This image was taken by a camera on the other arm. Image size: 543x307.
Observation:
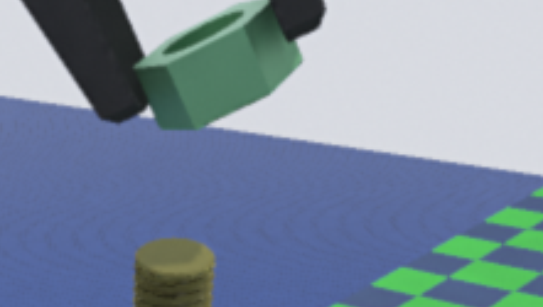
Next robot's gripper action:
Swing the grasped item's rear end 27.1° to the right and 7.0° nearer to the camera, pivoting on its leading end. Move the grasped item 4.4 mm to the left and 9.8 mm nearer to the camera. Then guide it straight on.
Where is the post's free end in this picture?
(174, 254)
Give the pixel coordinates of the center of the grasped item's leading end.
(231, 97)
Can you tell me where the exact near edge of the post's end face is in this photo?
(172, 274)
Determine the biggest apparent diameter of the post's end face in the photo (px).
80 px
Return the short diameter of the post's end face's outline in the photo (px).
37 px
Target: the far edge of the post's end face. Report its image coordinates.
(176, 236)
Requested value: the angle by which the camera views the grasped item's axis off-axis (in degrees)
77.4°
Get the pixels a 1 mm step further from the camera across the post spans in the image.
4.9
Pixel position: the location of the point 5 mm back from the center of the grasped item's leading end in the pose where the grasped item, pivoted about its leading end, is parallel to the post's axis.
(235, 46)
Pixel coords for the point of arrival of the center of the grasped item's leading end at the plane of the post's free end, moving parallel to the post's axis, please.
(222, 211)
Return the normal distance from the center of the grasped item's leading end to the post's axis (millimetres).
10.7 mm
